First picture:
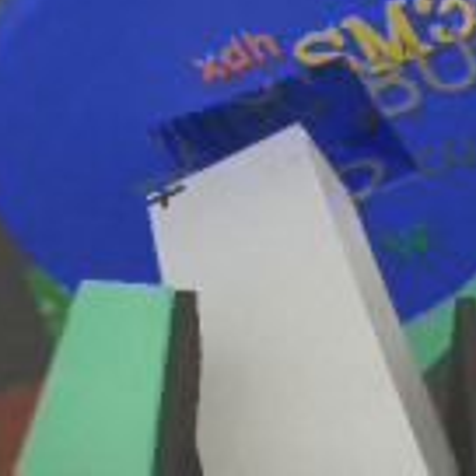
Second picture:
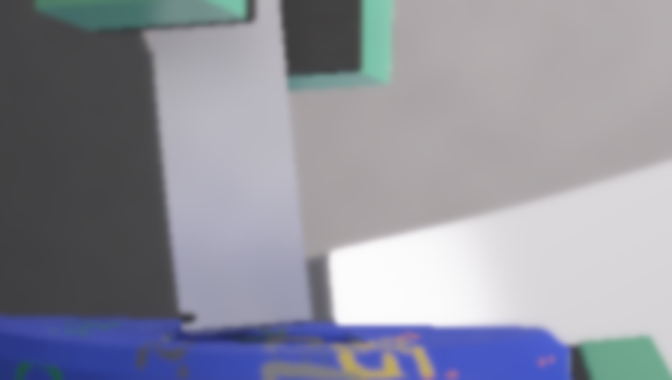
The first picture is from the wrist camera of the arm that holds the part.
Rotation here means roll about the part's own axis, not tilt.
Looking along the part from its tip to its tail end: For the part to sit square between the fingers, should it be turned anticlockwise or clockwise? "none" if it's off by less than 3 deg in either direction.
anticlockwise
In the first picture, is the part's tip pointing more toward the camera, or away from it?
away
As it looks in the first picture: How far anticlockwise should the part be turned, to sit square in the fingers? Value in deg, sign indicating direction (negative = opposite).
-27
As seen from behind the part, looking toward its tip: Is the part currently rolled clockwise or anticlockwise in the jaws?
anticlockwise
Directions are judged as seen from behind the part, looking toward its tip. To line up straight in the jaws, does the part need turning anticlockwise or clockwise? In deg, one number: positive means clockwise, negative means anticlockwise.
27
